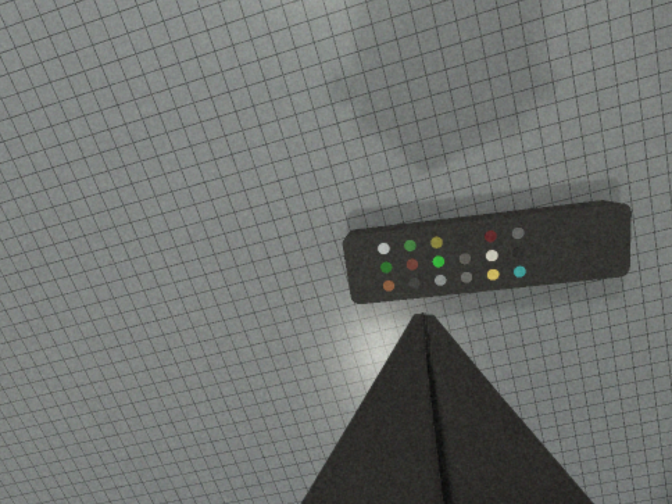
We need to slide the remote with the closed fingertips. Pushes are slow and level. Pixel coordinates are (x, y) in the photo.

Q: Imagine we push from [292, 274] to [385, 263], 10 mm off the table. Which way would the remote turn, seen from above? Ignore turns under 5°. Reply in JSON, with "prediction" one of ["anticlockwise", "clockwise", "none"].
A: {"prediction": "none"}
